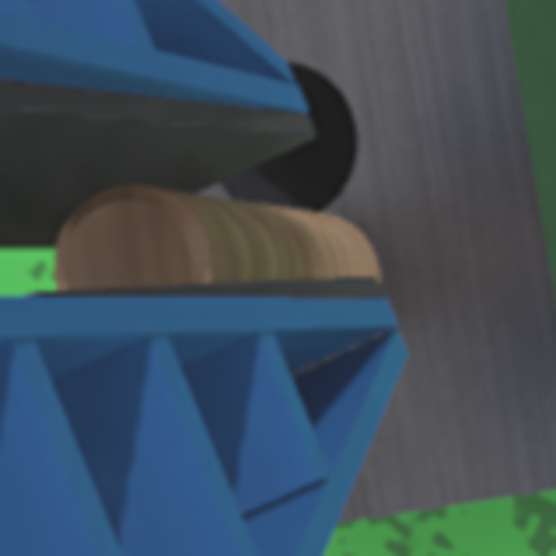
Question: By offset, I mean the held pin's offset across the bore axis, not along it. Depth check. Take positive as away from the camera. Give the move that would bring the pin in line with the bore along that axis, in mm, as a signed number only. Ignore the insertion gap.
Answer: +2.4

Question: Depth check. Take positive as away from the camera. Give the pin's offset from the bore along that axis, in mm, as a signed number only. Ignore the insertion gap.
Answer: -2.4

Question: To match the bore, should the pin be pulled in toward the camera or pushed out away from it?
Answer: Pushed out

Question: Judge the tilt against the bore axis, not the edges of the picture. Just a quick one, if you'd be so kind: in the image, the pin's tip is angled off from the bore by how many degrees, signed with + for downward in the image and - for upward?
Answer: +3°

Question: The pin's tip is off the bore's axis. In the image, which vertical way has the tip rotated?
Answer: Down

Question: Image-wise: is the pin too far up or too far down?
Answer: Too far down

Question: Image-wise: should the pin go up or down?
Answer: Up

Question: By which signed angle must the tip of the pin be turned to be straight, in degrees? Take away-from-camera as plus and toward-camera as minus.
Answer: -9°
